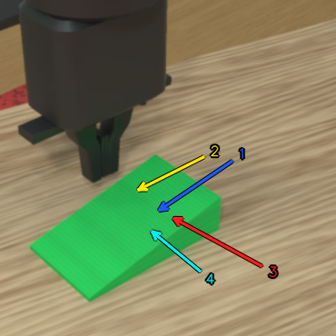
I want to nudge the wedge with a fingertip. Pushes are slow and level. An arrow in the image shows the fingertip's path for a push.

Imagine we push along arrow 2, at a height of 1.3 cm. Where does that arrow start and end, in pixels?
From [203, 157] to [138, 189]

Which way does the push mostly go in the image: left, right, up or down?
left

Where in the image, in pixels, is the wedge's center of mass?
[141, 219]

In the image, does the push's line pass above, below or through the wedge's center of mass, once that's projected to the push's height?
Above it

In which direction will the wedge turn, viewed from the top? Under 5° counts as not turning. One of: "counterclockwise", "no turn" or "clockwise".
counterclockwise
